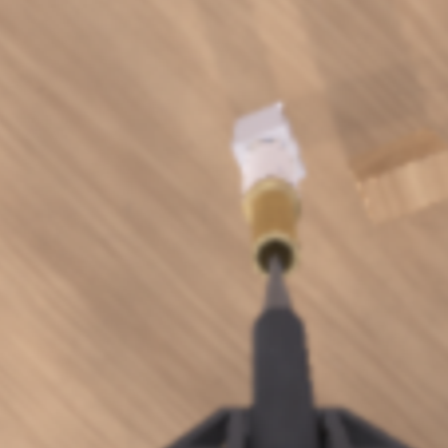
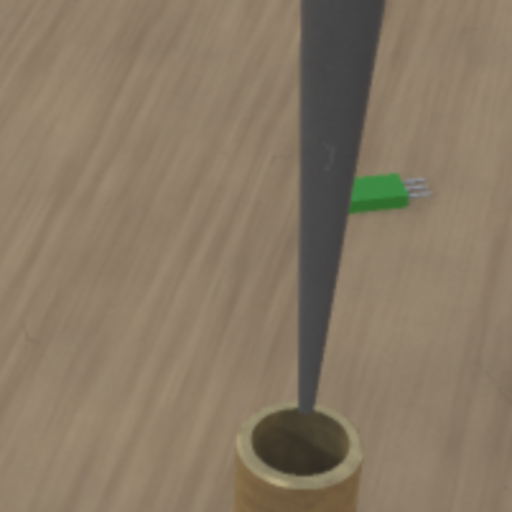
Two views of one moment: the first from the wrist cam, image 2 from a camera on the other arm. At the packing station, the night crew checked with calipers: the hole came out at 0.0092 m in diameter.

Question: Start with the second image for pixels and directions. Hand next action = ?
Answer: It's lined up and straight, so guide it straight in.

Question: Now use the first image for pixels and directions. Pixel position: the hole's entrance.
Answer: x=275, y=257

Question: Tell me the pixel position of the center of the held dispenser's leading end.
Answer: x=274, y=259

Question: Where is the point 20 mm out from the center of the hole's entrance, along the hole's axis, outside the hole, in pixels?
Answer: x=277, y=280

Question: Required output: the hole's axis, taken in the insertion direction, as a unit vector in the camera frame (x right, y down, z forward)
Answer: [0.02, -0.25, 0.97]

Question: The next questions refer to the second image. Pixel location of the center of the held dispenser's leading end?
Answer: x=305, y=408

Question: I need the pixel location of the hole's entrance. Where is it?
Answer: x=300, y=441

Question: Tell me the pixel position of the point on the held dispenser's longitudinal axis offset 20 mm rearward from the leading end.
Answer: x=322, y=230

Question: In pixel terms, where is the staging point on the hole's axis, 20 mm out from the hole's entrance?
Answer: x=316, y=269

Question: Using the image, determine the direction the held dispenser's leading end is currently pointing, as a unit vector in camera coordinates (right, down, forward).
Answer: [-0.09, 0.73, 0.68]

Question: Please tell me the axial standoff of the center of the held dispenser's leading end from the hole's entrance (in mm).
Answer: 3.7

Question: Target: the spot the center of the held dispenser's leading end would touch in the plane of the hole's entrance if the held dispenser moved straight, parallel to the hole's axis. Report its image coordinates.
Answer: x=303, y=438

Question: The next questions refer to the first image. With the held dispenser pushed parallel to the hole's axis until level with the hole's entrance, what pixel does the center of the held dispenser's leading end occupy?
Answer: x=274, y=255
